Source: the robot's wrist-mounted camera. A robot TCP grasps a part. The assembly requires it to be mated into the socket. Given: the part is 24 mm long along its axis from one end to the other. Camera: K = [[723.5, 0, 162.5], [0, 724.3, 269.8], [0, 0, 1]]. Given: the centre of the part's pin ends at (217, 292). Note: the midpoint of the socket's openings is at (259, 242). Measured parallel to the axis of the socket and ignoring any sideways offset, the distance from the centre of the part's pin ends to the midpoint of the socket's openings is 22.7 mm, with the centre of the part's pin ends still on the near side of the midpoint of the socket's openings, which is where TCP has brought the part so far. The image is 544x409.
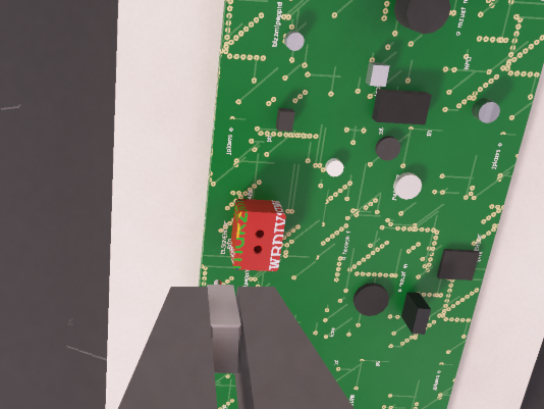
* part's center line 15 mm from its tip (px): (222, 326)
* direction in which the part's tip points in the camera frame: [0.02, -0.34, 0.94]

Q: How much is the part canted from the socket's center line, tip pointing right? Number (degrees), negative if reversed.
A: 0

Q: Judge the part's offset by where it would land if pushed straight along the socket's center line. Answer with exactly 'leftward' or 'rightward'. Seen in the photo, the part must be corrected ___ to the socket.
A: rightward

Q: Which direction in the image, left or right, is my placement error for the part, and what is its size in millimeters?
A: Left, 10 mm

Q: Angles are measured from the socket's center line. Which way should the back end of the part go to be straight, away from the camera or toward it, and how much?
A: Away from the camera, 6 degrees.

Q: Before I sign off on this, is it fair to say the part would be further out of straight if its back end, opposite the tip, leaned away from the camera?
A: No

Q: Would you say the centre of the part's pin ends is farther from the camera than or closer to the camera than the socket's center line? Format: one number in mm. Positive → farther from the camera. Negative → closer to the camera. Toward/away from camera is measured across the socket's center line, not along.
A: -3

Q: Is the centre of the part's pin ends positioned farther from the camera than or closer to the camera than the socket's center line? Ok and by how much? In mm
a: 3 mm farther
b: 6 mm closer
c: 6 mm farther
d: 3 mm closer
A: d
